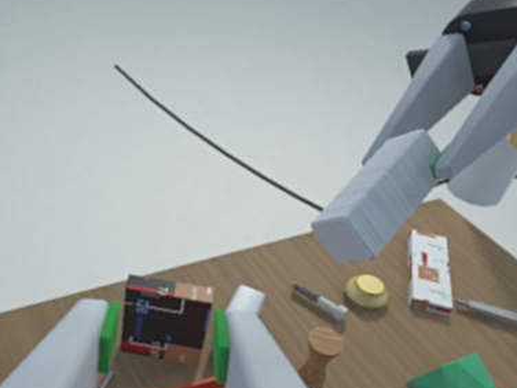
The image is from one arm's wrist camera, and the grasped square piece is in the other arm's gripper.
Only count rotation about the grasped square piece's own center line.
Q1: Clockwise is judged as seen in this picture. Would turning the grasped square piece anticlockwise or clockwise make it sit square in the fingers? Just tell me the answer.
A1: clockwise
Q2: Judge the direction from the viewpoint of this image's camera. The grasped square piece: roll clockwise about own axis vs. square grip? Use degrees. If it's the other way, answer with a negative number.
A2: -19
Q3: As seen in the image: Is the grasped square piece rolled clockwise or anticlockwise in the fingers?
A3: anticlockwise
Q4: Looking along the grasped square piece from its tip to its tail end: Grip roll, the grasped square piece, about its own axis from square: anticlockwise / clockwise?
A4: anticlockwise
